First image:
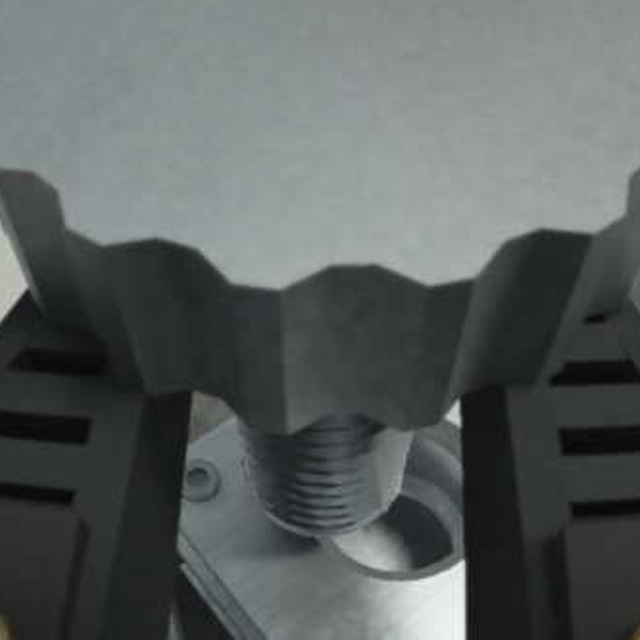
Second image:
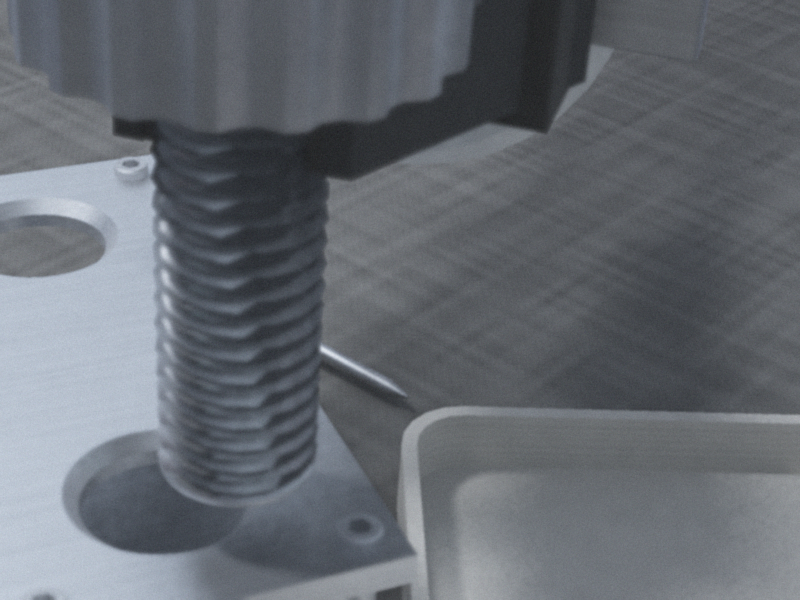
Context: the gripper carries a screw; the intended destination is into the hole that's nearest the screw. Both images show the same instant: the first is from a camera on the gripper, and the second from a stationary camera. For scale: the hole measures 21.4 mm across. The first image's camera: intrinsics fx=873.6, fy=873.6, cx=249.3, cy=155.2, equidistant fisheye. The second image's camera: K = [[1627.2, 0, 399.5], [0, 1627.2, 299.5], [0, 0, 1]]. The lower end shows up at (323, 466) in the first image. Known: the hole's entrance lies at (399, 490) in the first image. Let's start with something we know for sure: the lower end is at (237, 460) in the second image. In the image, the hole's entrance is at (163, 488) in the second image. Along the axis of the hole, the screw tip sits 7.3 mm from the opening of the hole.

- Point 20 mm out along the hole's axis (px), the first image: (415, 421)
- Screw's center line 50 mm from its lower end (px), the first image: (329, 195)
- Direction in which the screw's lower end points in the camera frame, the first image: [0.06, 0.70, 0.71]
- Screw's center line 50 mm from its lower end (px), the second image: (242, 91)
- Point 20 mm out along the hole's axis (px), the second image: (160, 359)
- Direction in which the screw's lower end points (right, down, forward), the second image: [-0.06, 0.85, 0.53]
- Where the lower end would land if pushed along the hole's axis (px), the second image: (237, 506)
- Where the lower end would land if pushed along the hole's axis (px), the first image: (322, 489)
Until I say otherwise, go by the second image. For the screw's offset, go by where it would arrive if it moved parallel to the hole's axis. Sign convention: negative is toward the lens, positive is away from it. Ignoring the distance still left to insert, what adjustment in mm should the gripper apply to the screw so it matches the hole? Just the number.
3.9
